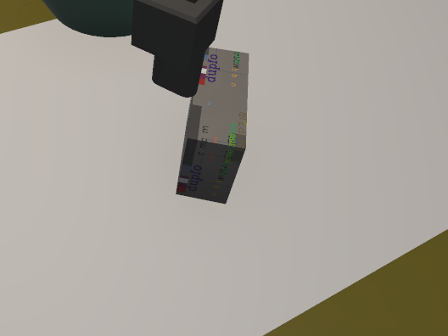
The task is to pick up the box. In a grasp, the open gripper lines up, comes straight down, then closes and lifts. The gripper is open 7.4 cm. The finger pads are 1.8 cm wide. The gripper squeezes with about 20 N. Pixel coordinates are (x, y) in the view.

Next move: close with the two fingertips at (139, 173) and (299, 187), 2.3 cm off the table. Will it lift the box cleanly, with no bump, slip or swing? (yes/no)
yes
